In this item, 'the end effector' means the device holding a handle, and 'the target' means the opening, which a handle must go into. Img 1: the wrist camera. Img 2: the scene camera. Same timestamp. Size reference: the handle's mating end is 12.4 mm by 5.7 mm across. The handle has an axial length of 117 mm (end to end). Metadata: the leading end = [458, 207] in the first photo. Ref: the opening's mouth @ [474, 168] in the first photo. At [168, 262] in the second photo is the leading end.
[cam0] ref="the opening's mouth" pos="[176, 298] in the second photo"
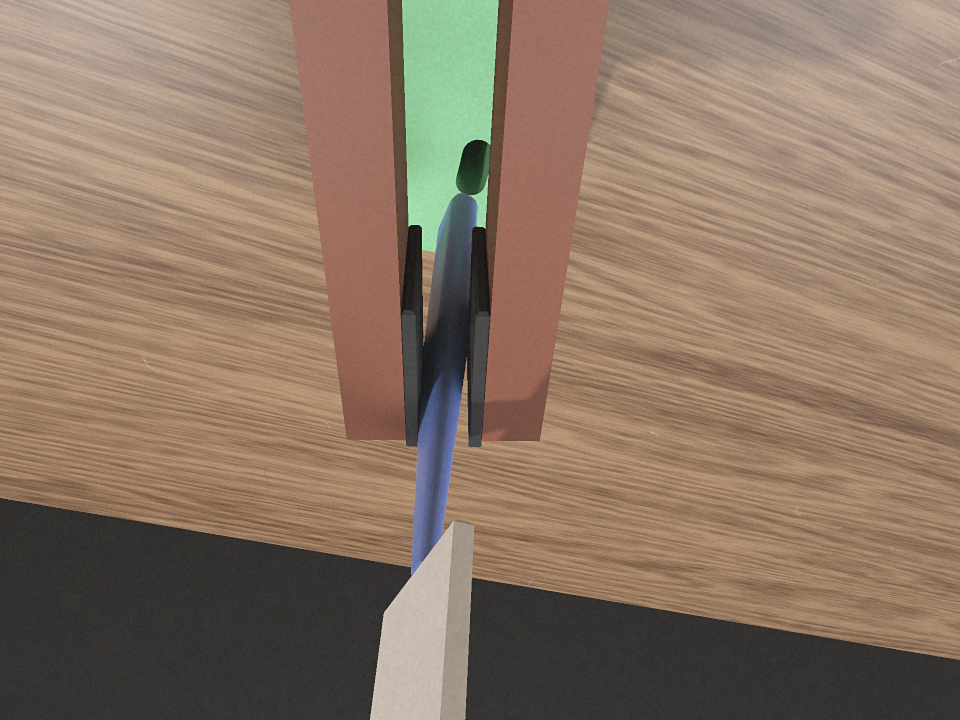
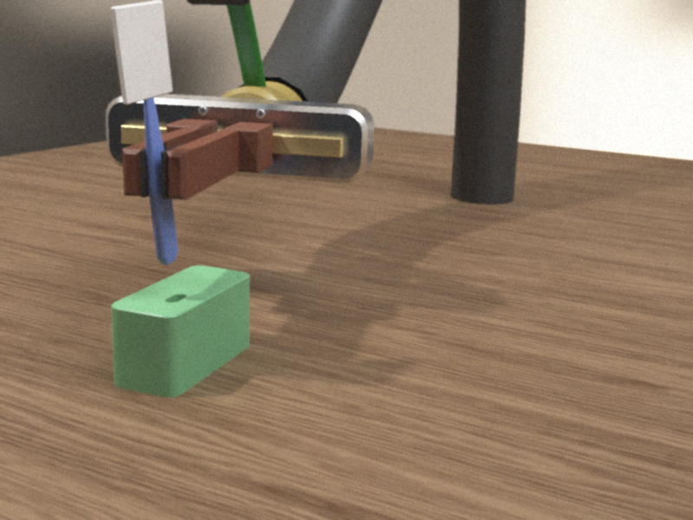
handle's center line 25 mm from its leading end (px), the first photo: [450, 292]
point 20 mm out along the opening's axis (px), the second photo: [175, 257]
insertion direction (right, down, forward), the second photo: [-0.04, 0.96, 0.27]
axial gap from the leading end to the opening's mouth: 0.0174 m
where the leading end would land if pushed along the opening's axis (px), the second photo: [169, 297]
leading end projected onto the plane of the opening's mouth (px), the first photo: [458, 166]
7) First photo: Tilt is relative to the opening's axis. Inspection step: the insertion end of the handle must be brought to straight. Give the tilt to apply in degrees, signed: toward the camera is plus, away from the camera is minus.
-5.8°
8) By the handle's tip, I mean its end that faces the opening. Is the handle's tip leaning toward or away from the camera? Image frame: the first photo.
It's leaning toward the camera.
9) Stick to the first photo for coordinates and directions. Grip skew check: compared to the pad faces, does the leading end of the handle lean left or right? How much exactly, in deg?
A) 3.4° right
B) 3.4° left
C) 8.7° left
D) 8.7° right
A
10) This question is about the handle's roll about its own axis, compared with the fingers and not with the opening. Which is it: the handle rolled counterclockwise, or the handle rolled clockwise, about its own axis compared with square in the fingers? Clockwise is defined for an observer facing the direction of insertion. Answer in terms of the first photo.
clockwise
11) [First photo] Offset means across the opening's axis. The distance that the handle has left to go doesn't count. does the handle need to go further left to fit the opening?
no
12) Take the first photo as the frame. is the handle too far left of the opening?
yes
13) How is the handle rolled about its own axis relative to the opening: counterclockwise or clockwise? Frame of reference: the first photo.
clockwise
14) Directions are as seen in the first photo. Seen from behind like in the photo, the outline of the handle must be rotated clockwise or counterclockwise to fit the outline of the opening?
counterclockwise
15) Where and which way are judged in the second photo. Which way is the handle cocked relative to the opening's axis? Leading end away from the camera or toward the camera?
away
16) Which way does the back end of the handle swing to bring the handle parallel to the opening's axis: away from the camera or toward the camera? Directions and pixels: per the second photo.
away
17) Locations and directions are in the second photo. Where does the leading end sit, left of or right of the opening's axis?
left
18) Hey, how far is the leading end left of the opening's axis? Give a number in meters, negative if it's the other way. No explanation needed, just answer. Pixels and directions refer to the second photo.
0.0032
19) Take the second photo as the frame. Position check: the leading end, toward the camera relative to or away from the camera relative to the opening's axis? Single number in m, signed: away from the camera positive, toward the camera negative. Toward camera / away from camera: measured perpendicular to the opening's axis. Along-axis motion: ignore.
0.0016
